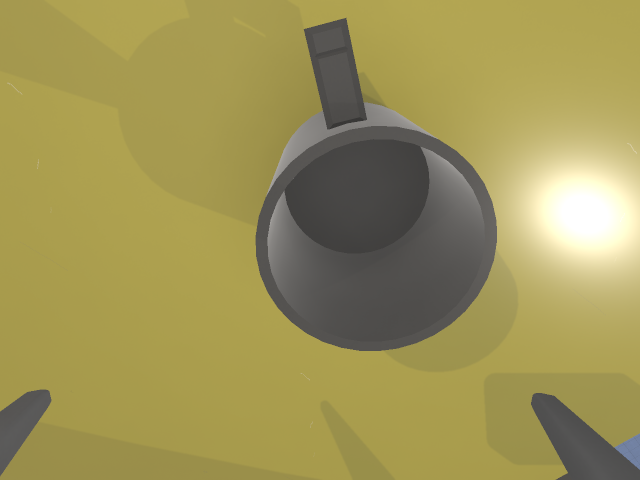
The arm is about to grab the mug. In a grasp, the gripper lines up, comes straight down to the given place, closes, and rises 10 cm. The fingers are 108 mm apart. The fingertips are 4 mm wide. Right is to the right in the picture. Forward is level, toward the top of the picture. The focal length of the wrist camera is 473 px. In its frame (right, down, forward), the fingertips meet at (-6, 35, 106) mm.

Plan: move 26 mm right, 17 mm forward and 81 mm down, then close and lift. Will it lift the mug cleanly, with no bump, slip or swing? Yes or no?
Yes

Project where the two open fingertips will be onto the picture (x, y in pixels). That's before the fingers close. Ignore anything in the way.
(227, 214) and (518, 217)

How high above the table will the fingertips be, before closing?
38 mm
